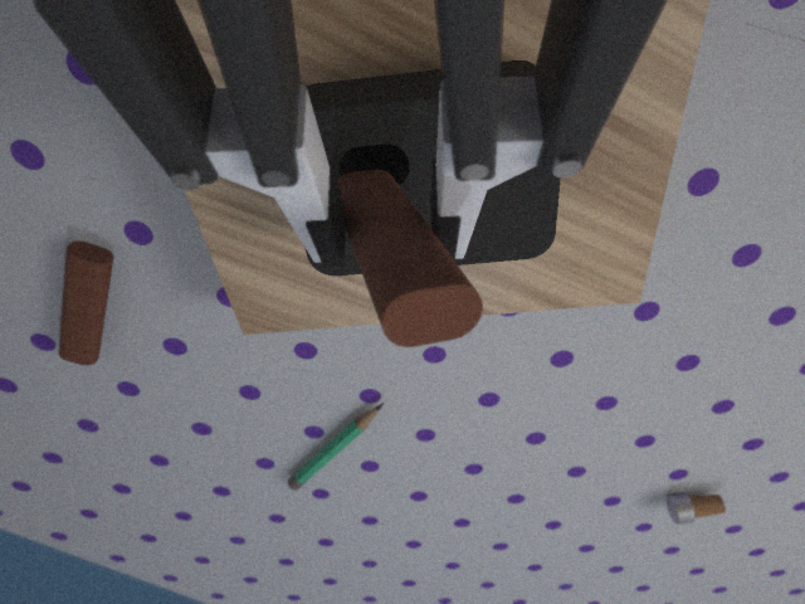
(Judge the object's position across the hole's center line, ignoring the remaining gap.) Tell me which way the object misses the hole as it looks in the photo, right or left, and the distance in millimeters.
Left, 2 millimeters

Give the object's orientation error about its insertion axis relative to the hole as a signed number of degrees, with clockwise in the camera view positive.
4.1°

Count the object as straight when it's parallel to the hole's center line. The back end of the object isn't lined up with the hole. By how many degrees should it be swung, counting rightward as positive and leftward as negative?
-12.5°

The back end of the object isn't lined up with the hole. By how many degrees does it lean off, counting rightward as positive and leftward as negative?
+12.5°

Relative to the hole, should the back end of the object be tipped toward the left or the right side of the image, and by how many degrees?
Toward the left side, 12.5 degrees

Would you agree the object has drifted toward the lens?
No

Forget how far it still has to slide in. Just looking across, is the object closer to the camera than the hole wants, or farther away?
farther away

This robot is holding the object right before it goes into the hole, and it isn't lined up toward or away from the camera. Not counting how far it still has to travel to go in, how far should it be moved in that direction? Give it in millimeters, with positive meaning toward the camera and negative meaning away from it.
+6 mm

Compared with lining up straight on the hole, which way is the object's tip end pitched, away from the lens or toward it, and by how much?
Away from the lens, 8.9°
